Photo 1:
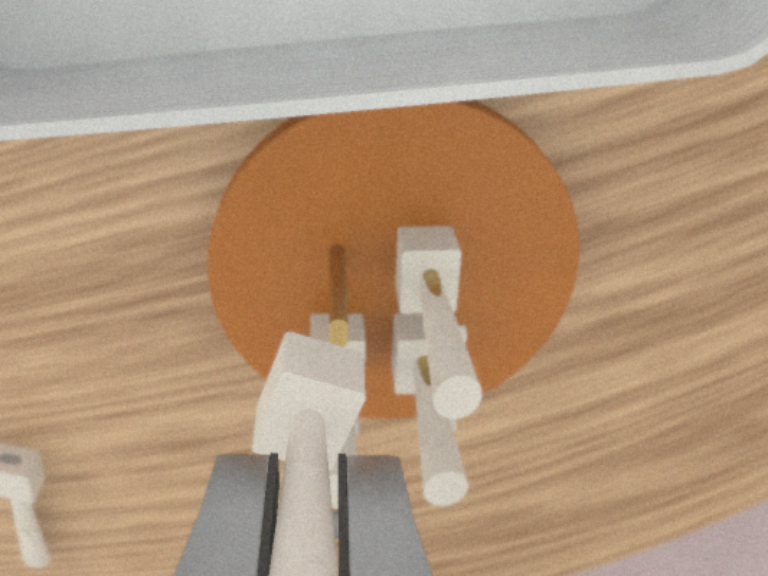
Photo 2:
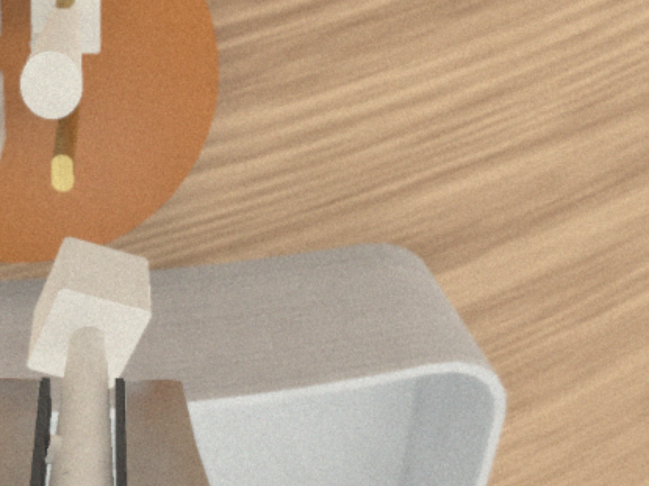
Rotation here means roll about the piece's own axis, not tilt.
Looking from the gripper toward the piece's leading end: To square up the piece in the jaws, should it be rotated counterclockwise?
yes
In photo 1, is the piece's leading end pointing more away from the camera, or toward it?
away
